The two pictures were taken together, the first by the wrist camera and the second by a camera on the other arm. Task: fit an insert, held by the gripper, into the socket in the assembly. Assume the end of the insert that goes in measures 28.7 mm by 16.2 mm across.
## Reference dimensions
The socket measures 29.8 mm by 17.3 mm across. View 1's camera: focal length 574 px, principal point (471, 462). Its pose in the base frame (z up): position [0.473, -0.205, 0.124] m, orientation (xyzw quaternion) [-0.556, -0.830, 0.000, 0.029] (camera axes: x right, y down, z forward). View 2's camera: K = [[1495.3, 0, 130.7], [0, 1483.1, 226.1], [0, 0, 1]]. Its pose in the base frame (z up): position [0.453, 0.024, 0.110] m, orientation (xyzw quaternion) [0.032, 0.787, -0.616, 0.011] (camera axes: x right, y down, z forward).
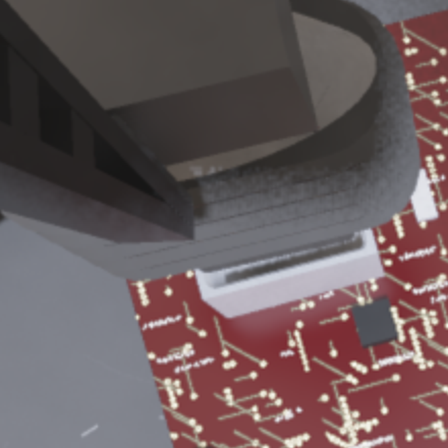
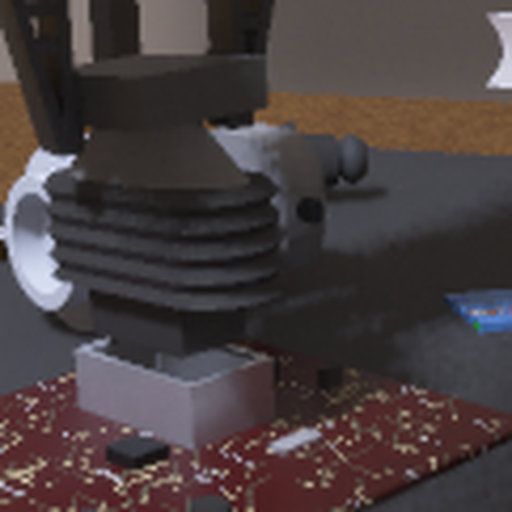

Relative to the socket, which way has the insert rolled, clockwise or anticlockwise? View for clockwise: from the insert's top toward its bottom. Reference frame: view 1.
clockwise
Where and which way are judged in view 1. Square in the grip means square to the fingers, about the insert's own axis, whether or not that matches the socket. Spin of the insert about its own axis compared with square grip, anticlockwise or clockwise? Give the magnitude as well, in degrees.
9° anticlockwise
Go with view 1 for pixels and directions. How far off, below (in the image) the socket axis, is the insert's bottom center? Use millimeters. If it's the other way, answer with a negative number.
0
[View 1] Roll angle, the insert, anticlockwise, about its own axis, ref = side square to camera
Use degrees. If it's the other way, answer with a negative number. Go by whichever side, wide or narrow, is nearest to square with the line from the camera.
-26
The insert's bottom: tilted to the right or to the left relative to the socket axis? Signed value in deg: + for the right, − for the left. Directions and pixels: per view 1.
3
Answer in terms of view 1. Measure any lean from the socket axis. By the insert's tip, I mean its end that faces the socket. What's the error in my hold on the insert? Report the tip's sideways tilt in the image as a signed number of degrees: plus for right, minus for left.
3°
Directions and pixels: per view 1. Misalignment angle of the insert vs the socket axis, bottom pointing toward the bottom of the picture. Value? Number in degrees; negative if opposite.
-1
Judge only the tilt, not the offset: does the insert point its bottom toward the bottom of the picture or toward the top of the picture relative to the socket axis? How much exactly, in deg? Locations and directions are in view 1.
1° up
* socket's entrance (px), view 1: (275, 221)
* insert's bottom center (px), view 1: (271, 215)
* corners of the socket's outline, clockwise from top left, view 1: (186, 198), (339, 159), (364, 245), (211, 285)
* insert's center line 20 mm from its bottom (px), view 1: (223, 157)
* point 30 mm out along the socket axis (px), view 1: (211, 124)
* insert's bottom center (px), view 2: (169, 337)
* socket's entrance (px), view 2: (171, 353)
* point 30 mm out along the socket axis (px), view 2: (163, 204)
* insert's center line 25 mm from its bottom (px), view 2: (156, 212)
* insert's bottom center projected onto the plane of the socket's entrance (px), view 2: (170, 353)
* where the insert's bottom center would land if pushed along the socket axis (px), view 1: (276, 224)
